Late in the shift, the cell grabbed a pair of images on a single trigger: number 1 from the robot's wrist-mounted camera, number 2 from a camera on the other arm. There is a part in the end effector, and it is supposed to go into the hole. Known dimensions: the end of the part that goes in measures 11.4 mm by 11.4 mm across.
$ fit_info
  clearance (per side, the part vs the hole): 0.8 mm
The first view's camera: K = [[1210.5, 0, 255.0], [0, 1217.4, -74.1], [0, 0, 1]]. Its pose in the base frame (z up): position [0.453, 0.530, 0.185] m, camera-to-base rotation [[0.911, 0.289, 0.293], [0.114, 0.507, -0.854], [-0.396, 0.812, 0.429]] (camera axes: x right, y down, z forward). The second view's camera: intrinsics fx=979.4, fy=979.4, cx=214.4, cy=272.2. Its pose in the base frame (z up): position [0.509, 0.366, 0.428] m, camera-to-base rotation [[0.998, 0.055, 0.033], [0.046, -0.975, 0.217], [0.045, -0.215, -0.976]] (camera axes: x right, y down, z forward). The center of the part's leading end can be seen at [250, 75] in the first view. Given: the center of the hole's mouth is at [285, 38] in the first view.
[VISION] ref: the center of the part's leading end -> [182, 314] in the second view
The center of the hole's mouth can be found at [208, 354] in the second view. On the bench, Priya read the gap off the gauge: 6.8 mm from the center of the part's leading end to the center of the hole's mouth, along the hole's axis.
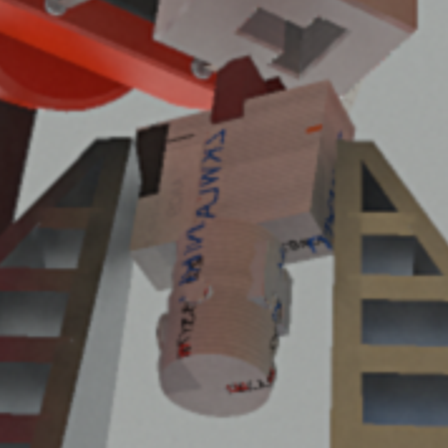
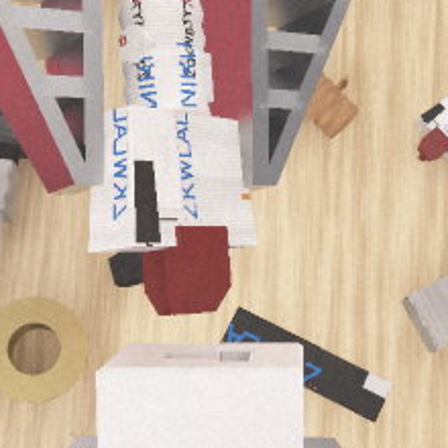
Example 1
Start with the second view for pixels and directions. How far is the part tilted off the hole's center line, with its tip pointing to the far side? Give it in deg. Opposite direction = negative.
-6
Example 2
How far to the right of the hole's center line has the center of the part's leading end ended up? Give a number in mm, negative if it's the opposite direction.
-4
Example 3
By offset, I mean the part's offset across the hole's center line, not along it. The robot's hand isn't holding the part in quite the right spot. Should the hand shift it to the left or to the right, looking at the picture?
It should shift it to the right.
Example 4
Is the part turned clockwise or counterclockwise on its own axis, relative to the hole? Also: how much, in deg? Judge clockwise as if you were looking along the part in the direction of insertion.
Clockwise, 35 deg
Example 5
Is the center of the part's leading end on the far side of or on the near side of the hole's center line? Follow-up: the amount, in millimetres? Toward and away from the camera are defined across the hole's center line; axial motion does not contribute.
Near side, 2 mm
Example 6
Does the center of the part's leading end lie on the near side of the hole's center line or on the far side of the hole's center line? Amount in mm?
Near side, 2 mm
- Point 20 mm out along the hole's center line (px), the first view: [277, 152]
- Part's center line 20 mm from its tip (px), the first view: [238, 183]
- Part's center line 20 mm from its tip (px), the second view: [173, 187]
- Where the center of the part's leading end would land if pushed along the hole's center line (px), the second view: [183, 357]
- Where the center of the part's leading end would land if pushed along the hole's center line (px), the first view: [254, 38]
